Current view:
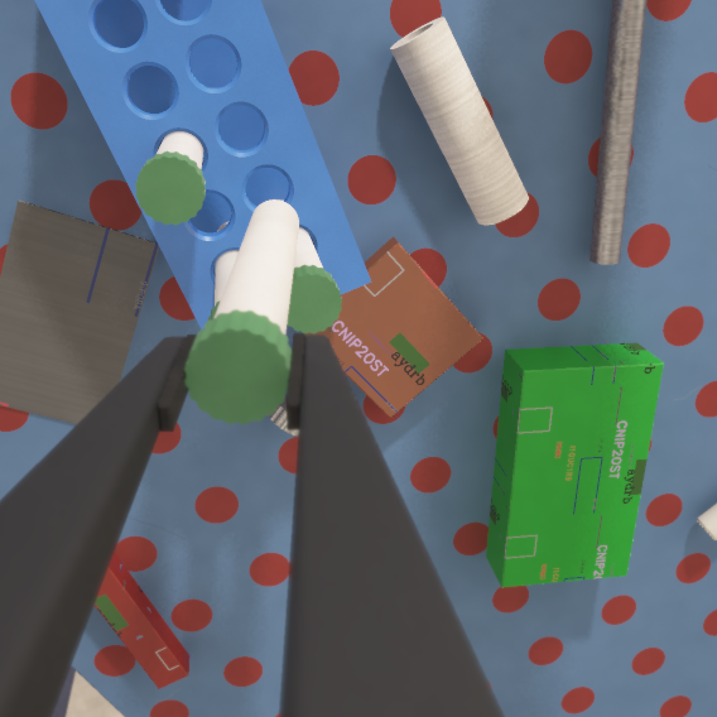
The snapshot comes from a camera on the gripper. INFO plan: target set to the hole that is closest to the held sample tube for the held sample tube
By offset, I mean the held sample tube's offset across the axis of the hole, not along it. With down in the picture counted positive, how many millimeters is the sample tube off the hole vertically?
2 mm

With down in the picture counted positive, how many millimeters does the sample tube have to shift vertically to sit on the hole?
-2 mm

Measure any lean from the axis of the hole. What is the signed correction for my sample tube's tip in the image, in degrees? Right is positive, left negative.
-7°

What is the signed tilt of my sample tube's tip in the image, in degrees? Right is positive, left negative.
7°
